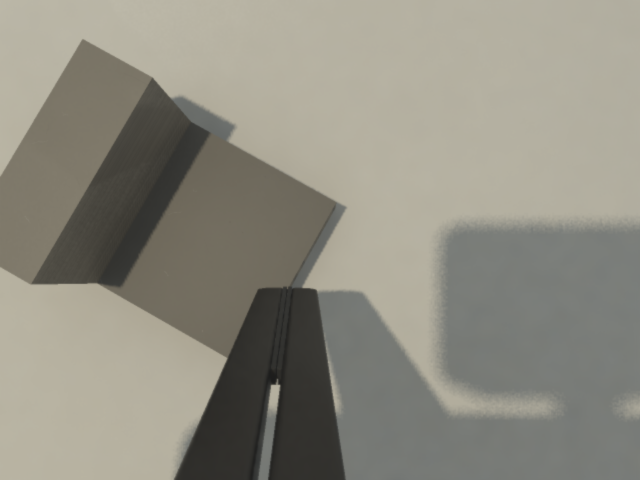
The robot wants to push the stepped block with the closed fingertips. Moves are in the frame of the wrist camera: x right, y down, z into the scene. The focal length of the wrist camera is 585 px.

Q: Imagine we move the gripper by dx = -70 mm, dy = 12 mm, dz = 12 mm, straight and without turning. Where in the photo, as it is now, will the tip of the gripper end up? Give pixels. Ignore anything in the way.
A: [27, 333]

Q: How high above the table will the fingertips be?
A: 36 mm

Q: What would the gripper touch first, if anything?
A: Nothing
